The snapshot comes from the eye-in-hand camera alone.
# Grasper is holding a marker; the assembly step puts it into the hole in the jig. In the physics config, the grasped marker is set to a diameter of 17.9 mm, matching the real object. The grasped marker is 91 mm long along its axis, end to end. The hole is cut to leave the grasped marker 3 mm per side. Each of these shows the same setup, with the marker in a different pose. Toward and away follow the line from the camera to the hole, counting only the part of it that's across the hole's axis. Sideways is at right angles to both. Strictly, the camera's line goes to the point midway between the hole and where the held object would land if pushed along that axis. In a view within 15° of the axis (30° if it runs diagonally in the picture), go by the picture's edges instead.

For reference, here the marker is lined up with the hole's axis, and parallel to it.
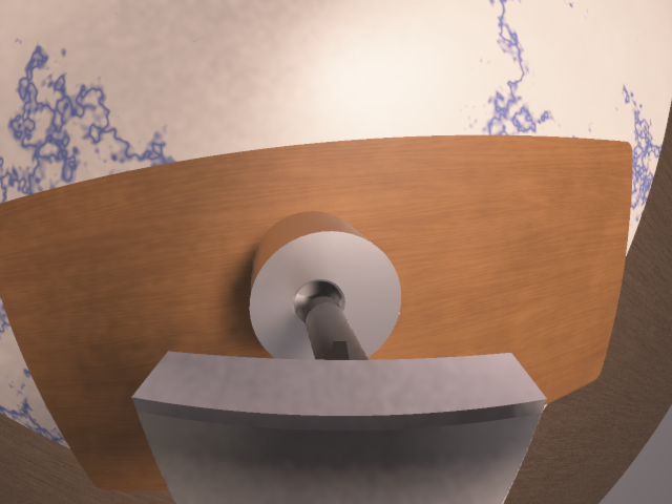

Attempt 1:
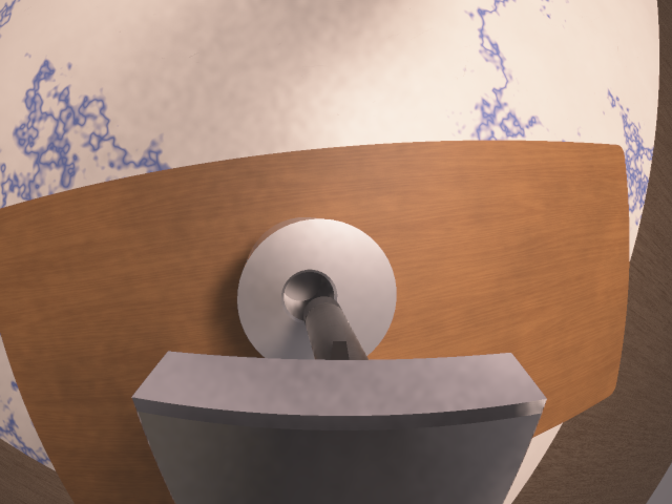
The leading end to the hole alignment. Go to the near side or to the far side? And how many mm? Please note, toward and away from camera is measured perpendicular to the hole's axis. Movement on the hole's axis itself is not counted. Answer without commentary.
near side, 9 mm
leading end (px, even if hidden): [322, 313]
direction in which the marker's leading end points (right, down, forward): [-0.20, -0.26, 0.95]
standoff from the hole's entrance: 4 mm

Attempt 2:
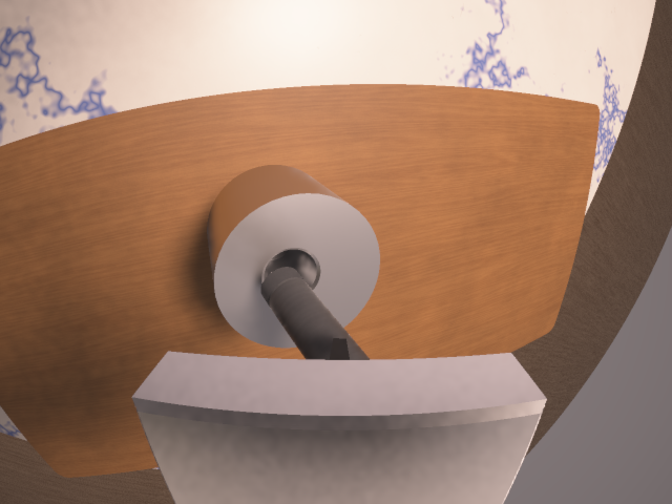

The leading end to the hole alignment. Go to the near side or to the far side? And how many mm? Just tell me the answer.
far side, 2 mm
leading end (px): [278, 282]
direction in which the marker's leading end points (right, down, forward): [-0.55, -0.56, 0.62]
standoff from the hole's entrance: 4 mm
